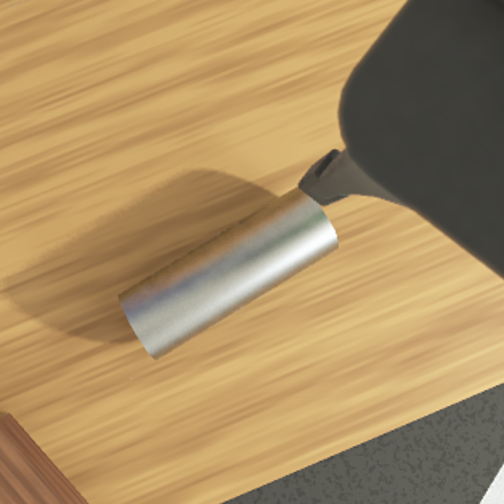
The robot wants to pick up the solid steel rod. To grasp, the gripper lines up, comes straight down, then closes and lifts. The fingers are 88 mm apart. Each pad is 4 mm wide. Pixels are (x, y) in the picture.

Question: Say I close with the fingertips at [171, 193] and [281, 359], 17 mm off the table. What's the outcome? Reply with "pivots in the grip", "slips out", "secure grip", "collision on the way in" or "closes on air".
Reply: secure grip
